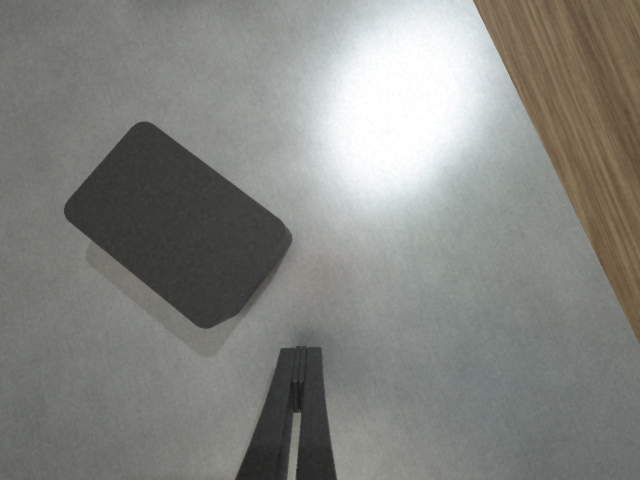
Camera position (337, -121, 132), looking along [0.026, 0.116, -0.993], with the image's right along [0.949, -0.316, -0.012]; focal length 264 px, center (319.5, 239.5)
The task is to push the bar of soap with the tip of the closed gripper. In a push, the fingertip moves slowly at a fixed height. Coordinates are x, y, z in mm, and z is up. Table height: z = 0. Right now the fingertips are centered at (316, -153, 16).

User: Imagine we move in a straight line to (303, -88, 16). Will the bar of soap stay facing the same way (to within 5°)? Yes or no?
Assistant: No
